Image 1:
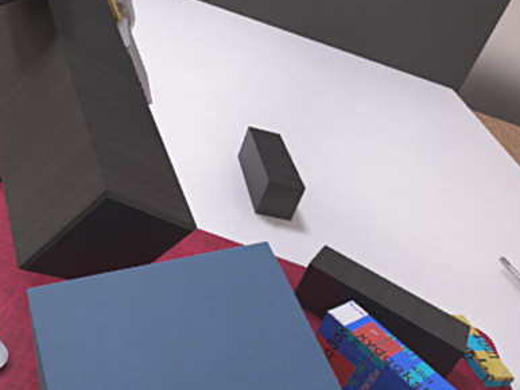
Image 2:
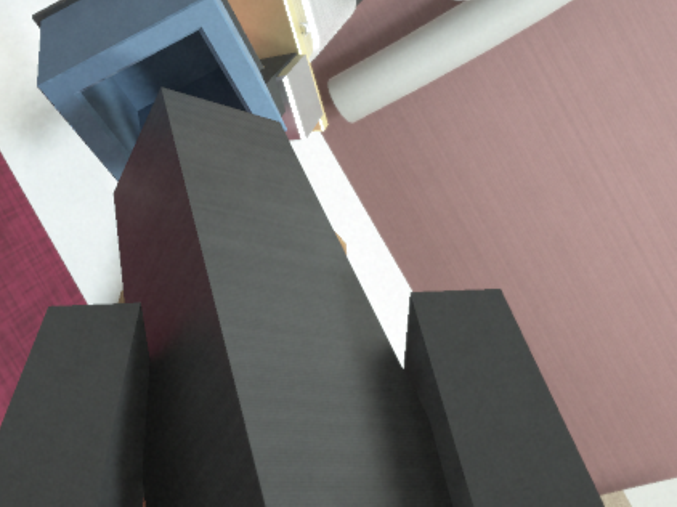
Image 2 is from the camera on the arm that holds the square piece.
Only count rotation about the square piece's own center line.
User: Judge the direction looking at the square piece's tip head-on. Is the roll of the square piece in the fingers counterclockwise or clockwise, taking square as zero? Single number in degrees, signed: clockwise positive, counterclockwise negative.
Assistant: -29

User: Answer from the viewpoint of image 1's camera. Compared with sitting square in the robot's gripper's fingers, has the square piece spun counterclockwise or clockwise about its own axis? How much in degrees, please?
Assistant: counterclockwise, 29 degrees

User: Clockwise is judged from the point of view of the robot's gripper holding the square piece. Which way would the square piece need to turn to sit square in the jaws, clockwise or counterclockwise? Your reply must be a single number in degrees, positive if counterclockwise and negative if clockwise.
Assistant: +29
